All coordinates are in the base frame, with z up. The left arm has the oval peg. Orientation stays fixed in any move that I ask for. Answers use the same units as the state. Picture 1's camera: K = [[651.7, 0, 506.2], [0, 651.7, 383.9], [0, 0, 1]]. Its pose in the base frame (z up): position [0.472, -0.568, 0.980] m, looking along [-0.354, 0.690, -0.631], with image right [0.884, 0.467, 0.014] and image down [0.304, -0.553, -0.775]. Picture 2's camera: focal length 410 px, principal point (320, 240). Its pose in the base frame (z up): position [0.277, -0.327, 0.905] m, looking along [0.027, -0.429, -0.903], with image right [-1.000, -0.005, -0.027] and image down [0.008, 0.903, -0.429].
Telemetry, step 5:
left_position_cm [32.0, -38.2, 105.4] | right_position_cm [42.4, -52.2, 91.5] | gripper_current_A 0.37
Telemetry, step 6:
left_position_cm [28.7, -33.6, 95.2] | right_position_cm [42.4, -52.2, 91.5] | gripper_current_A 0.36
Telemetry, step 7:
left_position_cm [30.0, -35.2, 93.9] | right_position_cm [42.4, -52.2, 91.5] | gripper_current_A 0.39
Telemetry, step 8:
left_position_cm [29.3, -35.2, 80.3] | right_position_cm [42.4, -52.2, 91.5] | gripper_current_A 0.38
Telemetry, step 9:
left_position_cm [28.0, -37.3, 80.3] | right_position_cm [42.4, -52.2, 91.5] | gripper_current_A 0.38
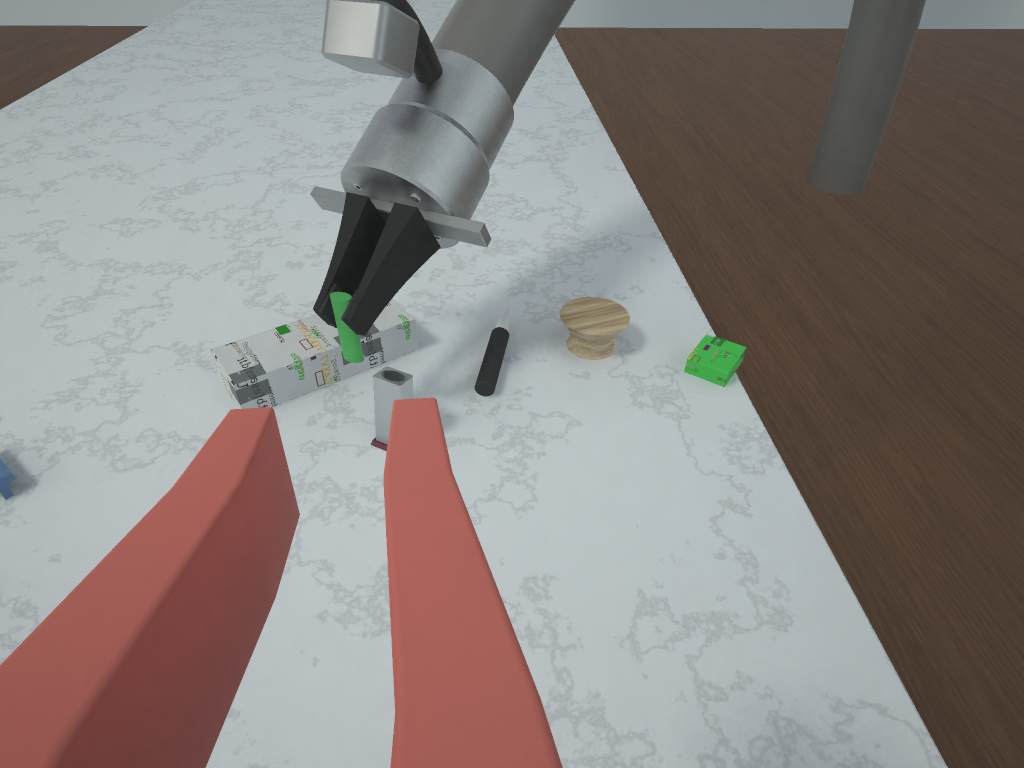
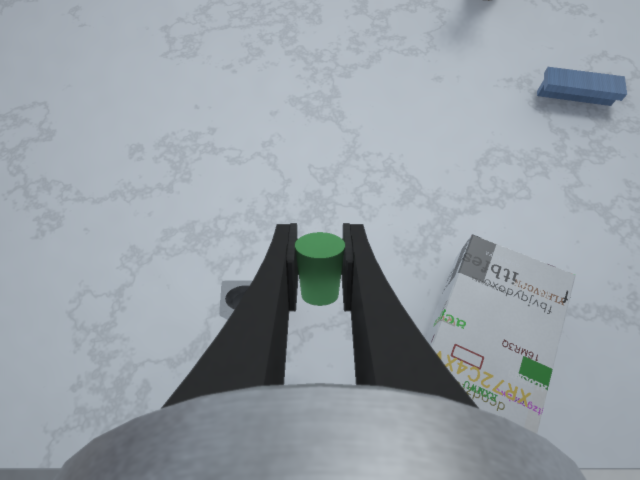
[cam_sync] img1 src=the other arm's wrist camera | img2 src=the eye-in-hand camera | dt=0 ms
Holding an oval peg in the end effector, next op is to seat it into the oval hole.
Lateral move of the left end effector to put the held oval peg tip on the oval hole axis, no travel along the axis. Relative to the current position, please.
[2.4, 0.0, 0.0]
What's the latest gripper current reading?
0.38 A
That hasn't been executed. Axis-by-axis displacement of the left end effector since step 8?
[-1.3, -2.1, 0.0]
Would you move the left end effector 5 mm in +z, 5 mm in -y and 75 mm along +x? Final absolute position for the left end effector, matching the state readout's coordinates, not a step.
[35.5, -37.8, 80.8]
